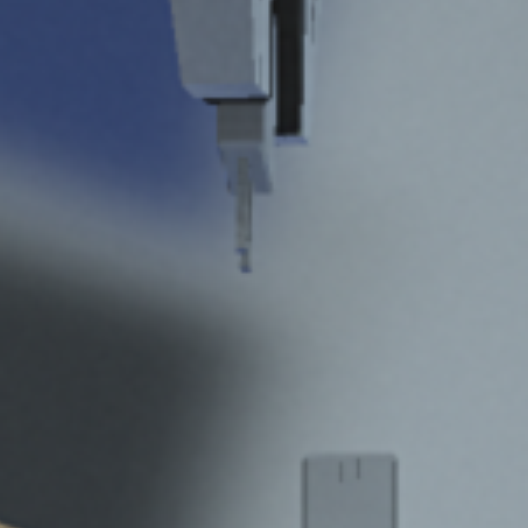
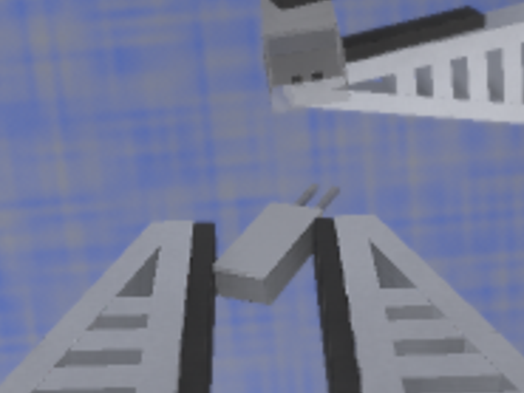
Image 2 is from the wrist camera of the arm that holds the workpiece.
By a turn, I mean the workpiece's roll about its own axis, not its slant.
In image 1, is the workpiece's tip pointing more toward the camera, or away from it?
Toward

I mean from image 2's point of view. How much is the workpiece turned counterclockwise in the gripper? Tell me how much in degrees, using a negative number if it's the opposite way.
5

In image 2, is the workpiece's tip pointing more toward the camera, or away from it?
Away
